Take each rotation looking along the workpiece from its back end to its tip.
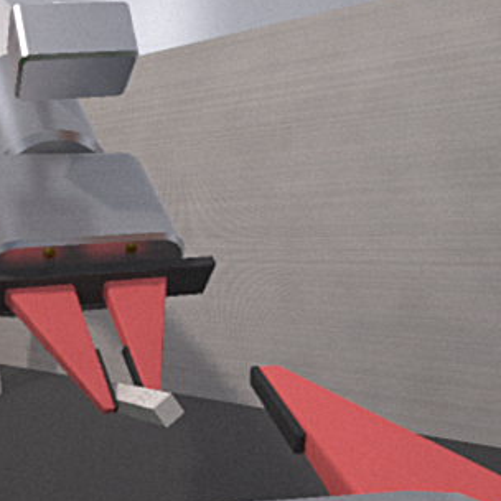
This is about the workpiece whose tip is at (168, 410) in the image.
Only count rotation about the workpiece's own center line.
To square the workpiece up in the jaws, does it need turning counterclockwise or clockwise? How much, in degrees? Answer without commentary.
Counterclockwise, 32 degrees
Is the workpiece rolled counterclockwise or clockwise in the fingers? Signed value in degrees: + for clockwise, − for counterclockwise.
32
